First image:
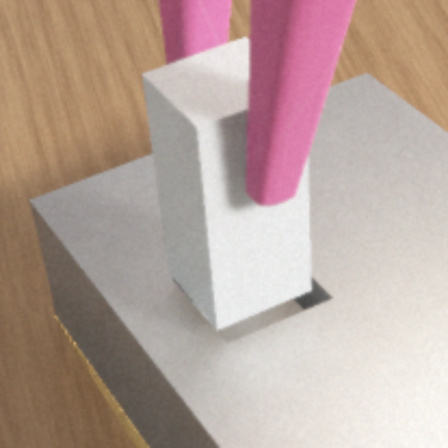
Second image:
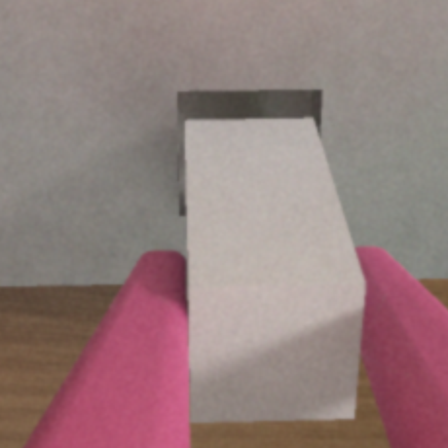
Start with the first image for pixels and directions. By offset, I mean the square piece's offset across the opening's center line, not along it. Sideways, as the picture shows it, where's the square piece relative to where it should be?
Too far left

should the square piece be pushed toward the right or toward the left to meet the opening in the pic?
toward the right

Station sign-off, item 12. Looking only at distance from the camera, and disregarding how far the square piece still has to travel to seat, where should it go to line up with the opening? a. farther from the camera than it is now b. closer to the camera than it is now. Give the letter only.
a

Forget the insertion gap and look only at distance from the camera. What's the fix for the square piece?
Move it away from the camera.
